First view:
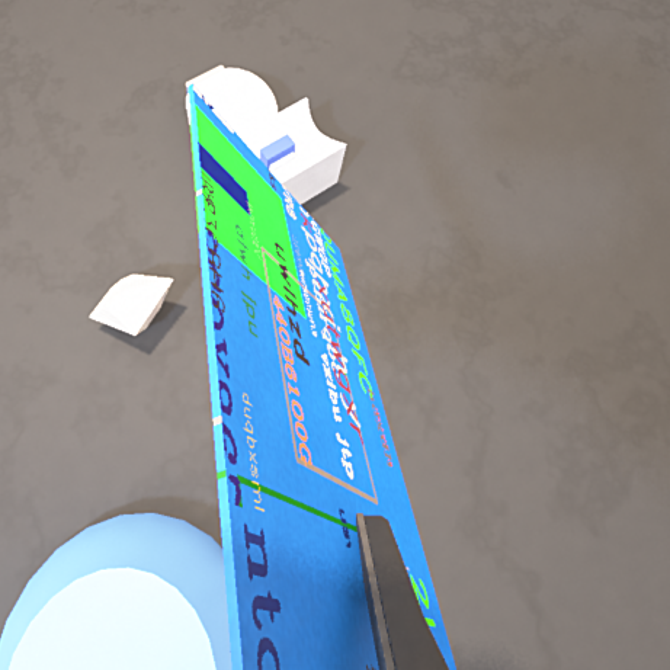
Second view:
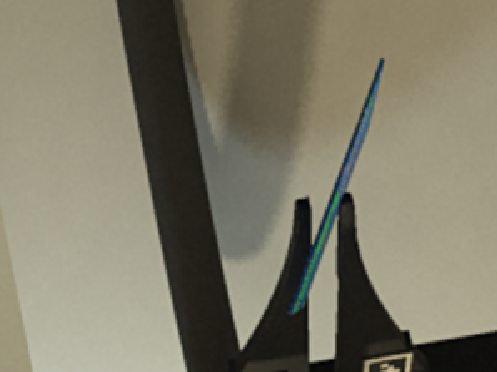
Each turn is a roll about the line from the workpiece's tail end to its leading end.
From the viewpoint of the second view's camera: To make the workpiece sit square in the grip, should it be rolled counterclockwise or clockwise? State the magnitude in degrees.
counterclockwise, 28°
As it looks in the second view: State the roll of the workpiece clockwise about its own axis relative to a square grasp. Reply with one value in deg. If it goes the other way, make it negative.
+28
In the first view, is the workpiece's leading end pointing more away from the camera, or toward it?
away
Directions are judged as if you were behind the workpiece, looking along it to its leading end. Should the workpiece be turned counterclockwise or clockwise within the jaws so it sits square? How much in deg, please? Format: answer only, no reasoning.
clockwise, 28°
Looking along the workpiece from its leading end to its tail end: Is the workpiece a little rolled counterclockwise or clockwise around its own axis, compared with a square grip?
clockwise
